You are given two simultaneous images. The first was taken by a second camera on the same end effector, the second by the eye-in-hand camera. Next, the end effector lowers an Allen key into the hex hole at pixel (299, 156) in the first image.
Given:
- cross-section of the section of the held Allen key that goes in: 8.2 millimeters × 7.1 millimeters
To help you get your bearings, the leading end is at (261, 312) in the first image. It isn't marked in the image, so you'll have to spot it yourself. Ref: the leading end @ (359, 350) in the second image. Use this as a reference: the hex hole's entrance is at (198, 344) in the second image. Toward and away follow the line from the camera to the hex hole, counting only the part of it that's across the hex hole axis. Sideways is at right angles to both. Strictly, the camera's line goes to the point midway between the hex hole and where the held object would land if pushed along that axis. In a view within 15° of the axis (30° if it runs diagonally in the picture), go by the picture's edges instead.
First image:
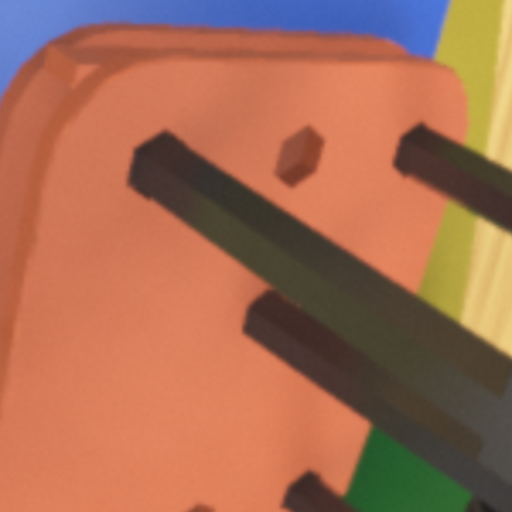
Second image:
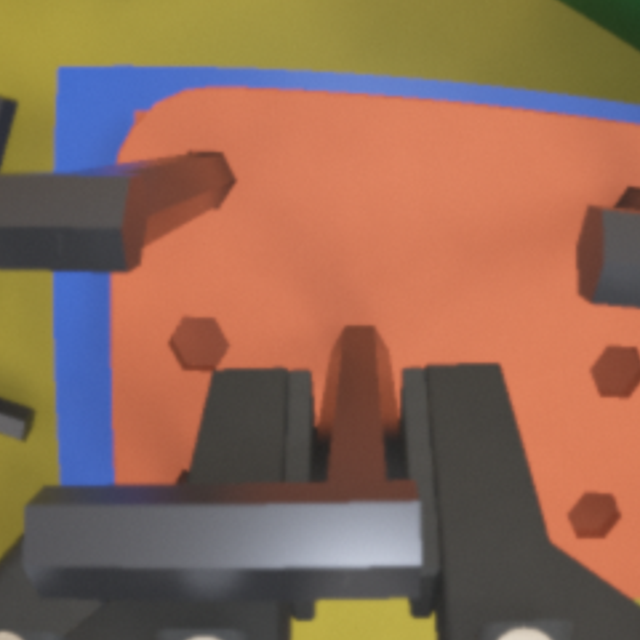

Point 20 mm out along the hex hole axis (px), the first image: (412, 223)
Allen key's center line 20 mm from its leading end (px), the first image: (367, 384)
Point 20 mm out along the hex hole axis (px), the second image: (170, 384)
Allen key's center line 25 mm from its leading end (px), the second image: (359, 394)
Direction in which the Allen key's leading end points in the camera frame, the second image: [-0.04, -0.28, 0.96]
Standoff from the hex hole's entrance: 0 mm
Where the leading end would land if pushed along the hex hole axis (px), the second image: (359, 349)
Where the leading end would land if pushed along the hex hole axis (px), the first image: (259, 311)
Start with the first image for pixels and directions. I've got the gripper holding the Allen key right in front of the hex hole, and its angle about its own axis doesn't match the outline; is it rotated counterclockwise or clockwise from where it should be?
It's rotated 5° counterclockwise from where it should be.
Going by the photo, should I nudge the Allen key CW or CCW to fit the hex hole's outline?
Nudge it 5° CW.
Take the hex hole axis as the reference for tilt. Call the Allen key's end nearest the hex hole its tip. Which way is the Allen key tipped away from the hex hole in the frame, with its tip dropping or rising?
dropping
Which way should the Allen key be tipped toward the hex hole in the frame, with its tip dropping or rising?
rising
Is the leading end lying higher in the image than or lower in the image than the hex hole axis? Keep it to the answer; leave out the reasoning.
Lower
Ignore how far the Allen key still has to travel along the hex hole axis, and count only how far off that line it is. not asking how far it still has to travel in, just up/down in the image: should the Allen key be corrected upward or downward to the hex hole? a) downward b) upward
b
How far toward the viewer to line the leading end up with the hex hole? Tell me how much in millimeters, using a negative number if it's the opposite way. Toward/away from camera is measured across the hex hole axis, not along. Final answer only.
+11
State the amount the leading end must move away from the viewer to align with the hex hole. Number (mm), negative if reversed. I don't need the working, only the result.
-11
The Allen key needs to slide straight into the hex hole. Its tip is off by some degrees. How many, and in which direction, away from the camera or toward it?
2 degrees, toward the camera.
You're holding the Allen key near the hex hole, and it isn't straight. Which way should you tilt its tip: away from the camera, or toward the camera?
away
